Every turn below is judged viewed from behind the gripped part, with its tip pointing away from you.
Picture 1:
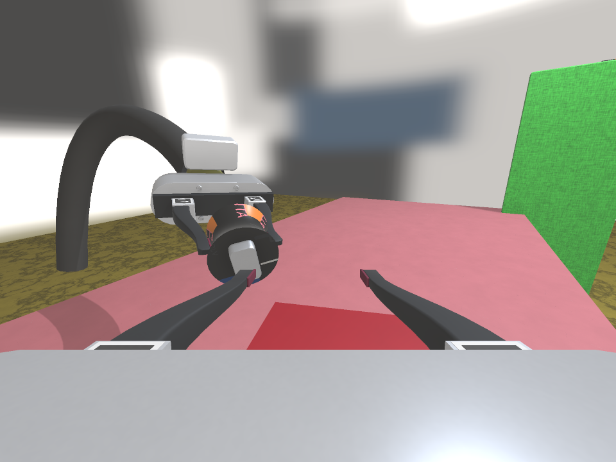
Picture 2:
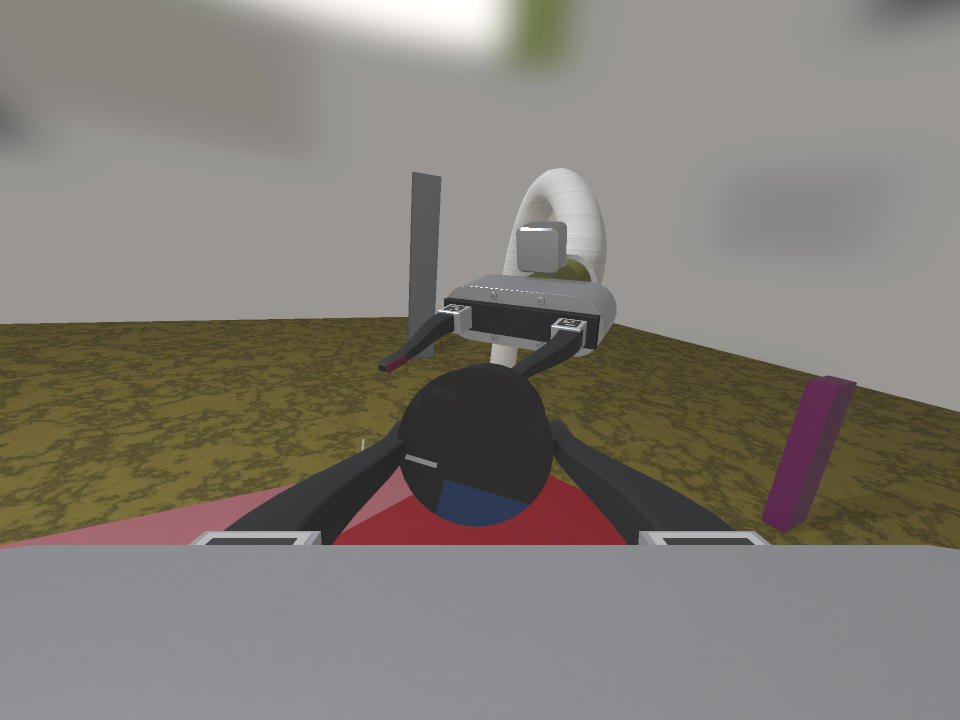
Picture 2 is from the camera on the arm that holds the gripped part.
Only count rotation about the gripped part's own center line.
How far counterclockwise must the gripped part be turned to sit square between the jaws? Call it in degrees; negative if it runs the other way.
+15
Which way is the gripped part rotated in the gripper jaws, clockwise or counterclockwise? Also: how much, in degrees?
15° clockwise
